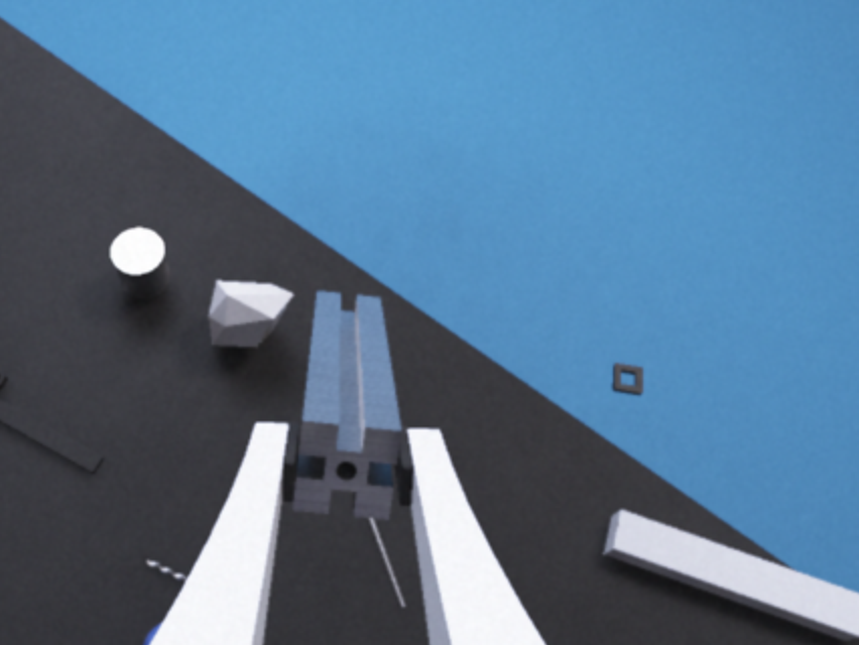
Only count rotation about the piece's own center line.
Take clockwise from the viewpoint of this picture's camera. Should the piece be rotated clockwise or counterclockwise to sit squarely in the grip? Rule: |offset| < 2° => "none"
Counterclockwise

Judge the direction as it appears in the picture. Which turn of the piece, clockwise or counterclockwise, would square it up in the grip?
Counterclockwise
